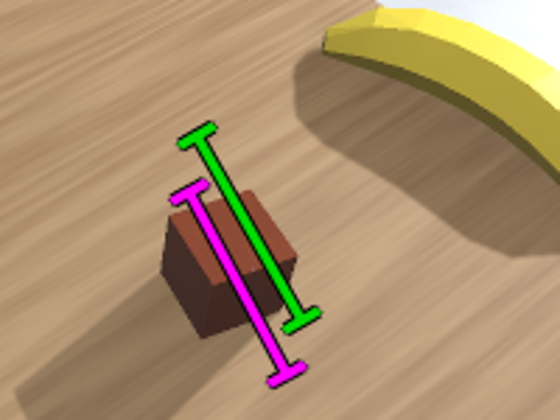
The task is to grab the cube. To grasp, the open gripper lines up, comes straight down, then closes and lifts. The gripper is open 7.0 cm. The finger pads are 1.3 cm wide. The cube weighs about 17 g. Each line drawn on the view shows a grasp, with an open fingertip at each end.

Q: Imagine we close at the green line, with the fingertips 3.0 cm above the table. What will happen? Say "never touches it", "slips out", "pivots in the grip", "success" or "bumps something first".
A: never touches it
